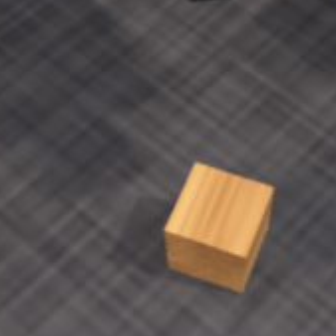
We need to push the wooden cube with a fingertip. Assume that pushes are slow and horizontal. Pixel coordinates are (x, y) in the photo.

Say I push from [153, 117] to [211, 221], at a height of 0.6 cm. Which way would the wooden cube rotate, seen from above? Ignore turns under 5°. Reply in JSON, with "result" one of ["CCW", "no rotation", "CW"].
{"result": "no rotation"}
